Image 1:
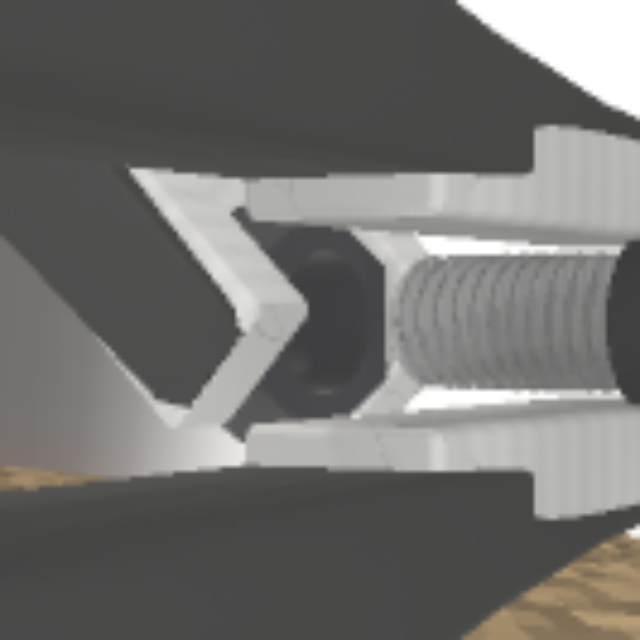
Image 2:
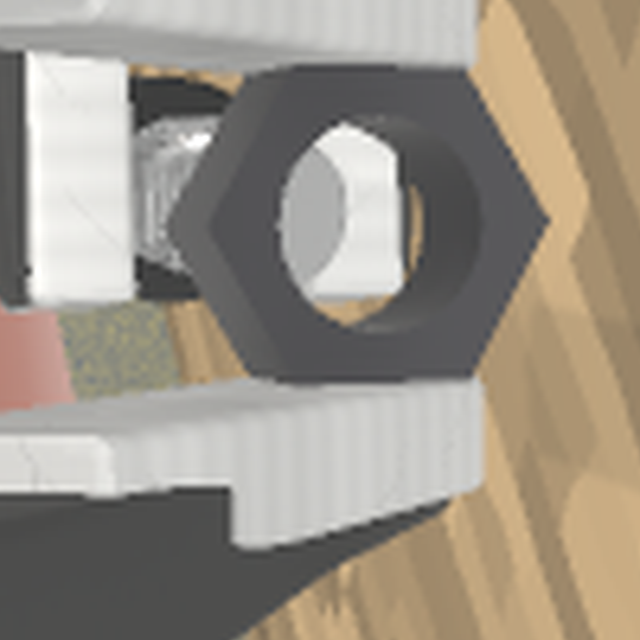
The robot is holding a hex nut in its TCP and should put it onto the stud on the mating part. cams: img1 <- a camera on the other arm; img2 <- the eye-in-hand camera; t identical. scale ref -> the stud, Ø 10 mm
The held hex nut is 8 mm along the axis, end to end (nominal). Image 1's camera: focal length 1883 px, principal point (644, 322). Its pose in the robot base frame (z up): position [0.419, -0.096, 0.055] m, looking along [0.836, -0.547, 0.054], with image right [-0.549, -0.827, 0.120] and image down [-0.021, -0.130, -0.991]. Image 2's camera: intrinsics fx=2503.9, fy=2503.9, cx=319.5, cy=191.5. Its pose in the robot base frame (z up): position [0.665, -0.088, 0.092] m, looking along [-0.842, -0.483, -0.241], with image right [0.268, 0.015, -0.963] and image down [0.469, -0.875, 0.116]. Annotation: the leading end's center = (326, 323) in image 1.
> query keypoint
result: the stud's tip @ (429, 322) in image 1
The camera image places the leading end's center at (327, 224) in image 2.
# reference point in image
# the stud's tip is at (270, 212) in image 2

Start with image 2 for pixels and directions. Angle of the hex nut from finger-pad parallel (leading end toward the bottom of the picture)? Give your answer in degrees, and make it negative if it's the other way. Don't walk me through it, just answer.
0
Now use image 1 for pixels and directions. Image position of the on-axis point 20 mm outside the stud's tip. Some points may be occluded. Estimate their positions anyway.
(231, 322)
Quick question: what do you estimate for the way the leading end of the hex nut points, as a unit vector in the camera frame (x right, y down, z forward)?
[0.88, 0.00, -0.47]
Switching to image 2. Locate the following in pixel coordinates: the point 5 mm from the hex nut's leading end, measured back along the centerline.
(358, 224)
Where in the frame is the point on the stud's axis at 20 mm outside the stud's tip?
(390, 239)
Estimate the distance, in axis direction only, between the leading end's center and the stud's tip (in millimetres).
10 mm
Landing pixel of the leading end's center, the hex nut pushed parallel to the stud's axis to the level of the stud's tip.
(271, 212)
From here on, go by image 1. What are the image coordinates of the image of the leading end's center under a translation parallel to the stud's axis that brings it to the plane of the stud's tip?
(429, 323)
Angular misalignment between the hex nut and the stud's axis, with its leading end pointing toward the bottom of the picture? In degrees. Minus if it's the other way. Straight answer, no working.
0
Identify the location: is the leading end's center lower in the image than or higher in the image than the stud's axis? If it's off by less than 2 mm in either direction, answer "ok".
ok
